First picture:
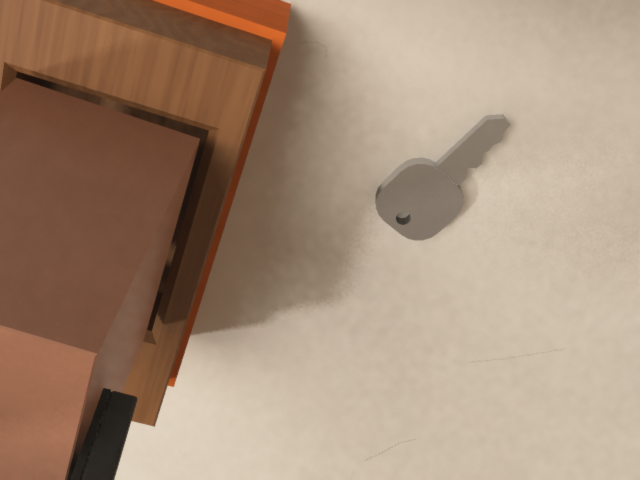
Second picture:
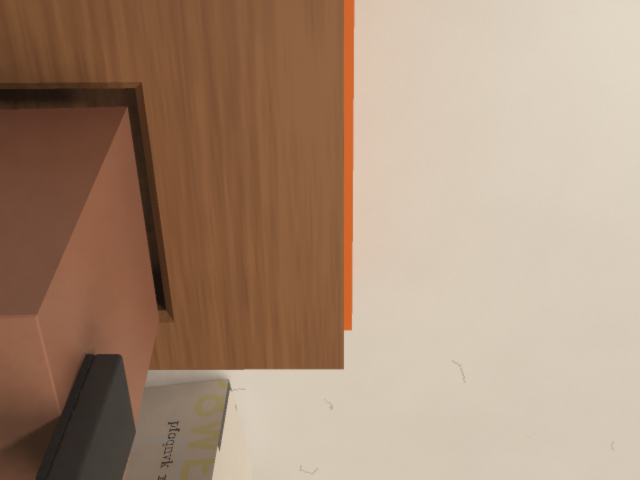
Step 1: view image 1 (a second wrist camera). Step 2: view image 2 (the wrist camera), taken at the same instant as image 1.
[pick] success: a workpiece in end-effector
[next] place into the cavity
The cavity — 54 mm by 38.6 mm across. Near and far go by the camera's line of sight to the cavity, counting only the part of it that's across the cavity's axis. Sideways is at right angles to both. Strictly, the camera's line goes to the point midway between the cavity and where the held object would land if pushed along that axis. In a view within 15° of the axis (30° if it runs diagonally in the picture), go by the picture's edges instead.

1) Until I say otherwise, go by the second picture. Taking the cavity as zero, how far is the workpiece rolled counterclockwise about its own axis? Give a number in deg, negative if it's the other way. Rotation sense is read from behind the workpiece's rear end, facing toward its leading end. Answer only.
0.0

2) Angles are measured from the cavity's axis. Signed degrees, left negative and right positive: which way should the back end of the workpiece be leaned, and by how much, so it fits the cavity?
-2.4°

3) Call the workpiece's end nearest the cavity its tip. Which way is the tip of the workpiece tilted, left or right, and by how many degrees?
Left, 2.4 degrees
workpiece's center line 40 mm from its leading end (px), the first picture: (12, 333)

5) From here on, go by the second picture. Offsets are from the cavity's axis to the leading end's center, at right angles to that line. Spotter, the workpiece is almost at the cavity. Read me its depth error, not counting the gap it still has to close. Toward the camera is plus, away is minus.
-1.1 mm

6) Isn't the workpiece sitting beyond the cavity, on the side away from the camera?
Yes
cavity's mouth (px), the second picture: (59, 213)
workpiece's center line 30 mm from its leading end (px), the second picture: (17, 308)
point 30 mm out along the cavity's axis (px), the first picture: (45, 300)
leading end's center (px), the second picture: (57, 223)
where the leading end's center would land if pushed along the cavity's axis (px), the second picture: (60, 218)
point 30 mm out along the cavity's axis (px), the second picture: (11, 295)
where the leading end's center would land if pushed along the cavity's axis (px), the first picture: (89, 213)
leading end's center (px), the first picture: (86, 218)
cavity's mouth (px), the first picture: (88, 218)
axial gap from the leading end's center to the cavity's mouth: 2.2 mm
